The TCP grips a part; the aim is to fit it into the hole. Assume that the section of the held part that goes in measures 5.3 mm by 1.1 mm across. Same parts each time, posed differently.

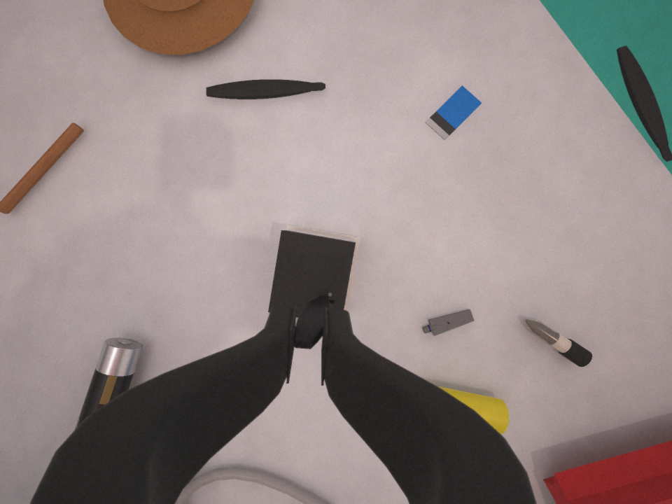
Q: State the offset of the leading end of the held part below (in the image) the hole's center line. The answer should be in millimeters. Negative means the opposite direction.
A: -2.9
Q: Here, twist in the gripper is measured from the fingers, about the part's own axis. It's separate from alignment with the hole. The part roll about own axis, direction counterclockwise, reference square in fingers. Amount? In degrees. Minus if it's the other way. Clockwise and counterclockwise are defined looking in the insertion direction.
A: 1.1
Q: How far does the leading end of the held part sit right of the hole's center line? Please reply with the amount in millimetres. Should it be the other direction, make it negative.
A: -2.5
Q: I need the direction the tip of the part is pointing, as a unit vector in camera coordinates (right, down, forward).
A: [0.06, -0.05, 1.00]

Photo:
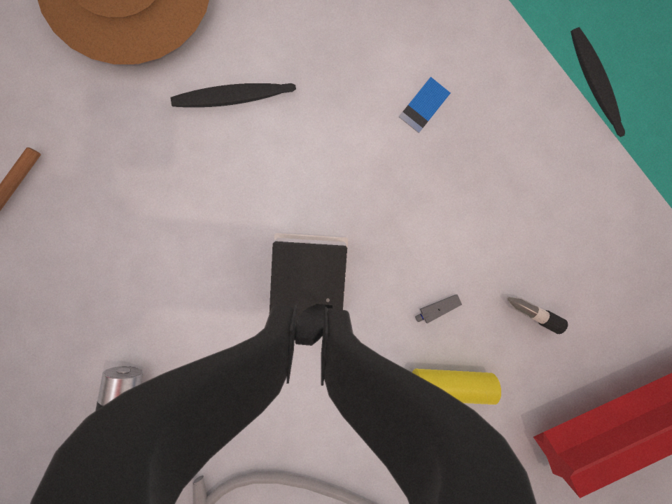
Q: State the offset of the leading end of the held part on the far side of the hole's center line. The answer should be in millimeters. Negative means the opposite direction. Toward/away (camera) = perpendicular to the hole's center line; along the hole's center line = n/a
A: -2.7
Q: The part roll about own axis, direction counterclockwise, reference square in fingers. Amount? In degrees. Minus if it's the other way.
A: -0.3
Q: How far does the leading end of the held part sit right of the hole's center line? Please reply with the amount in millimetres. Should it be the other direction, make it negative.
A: -3.5
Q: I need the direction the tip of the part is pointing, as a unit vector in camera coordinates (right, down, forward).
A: [0.03, 0.02, 1.00]

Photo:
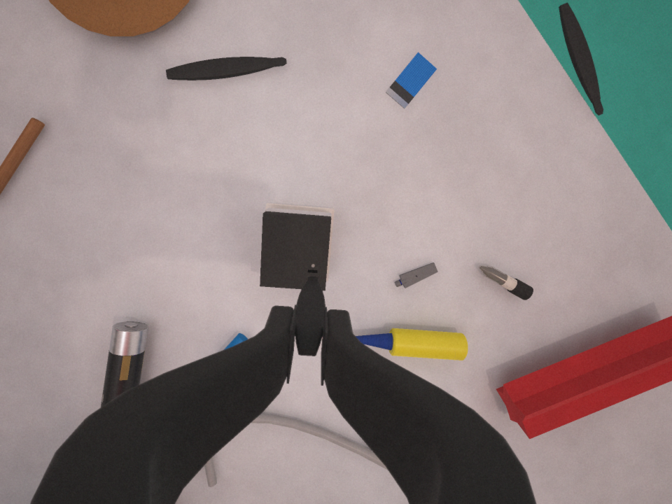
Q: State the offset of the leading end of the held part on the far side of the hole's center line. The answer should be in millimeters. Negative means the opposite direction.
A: -4.9
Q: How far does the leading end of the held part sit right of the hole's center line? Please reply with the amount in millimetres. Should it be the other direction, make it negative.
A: 0.5
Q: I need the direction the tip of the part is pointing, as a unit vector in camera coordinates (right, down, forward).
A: [-0.03, -0.21, 0.98]

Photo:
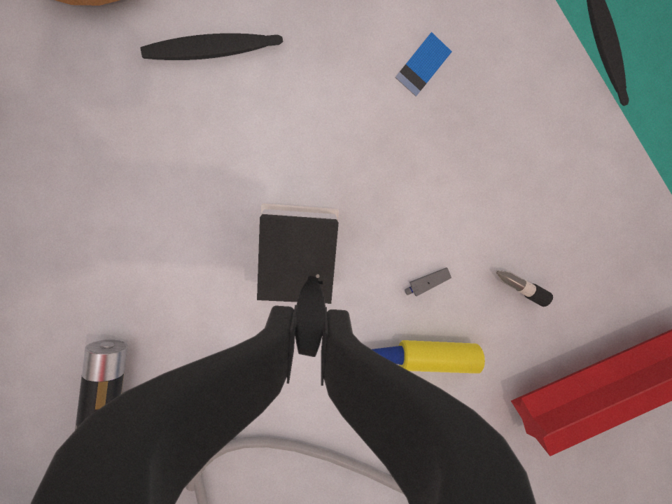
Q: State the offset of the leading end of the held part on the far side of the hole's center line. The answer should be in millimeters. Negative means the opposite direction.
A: -3.7
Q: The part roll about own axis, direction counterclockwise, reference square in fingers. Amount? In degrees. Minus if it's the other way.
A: -8.6
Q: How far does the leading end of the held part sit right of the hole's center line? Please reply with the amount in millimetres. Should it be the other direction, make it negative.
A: -1.9
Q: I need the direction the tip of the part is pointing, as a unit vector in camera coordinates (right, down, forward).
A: [-0.03, -0.21, 0.98]

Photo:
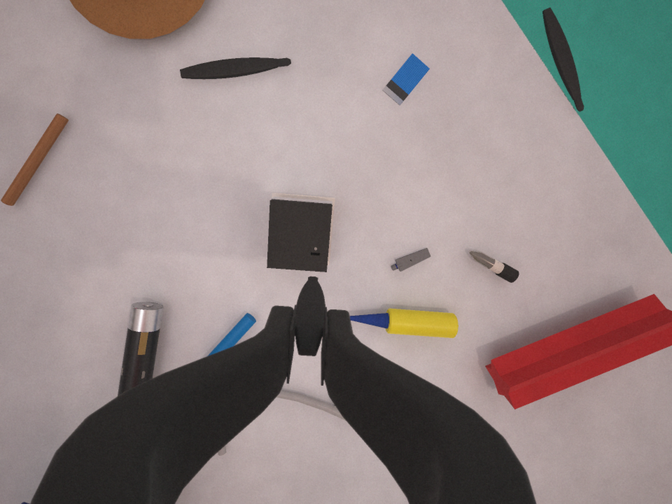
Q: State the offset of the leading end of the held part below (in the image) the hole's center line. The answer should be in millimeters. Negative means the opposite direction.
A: 1.1
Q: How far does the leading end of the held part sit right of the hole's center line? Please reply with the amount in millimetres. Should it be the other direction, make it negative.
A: -0.4
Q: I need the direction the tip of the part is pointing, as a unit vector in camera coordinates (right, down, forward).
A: [-0.03, -0.21, 0.98]

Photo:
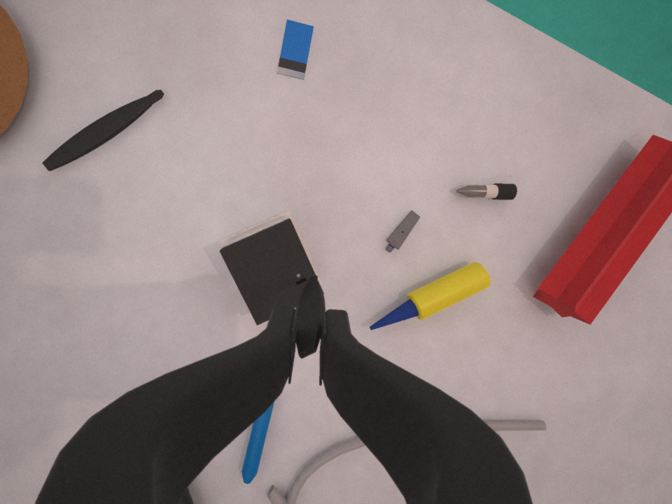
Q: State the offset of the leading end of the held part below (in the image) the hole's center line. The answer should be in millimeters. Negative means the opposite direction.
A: -3.5
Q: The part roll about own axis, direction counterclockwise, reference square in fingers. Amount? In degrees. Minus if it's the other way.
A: 31.9
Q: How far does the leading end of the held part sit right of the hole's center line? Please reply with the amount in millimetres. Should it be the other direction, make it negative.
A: 5.9
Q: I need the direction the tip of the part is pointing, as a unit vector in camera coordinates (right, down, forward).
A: [-0.03, -0.21, 0.98]

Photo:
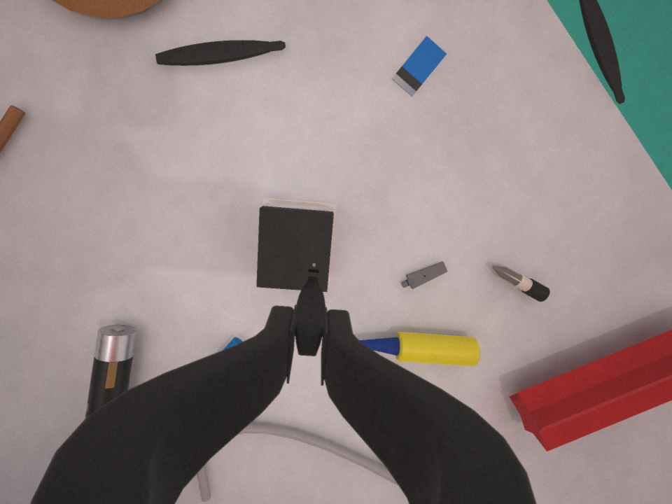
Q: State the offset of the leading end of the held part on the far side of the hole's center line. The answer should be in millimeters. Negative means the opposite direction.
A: 0.0
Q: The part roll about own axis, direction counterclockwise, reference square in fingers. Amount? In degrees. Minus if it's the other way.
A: 0.0
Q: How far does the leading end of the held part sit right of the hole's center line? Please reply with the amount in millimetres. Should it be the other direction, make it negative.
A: 0.0
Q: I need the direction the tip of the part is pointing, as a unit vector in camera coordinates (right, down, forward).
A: [-0.03, -0.21, 0.98]

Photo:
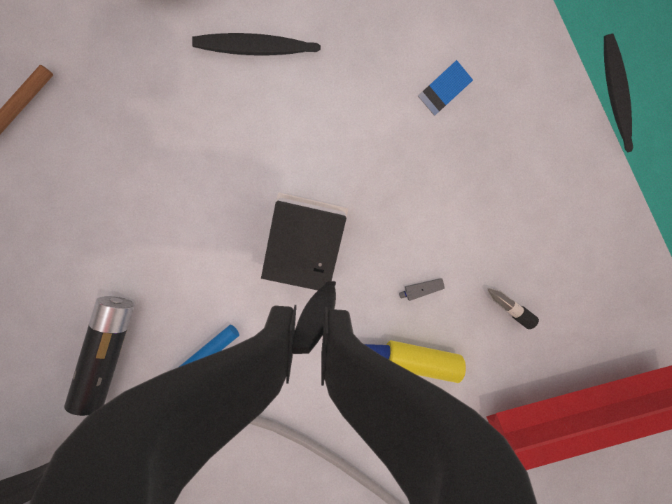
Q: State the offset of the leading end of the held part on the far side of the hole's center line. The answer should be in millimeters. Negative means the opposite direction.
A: 1.7
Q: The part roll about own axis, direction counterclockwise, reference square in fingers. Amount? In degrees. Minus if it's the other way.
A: 9.6
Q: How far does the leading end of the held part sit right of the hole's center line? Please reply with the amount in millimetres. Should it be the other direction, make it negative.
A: 7.1
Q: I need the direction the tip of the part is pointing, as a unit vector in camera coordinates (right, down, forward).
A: [0.12, -0.17, 0.98]
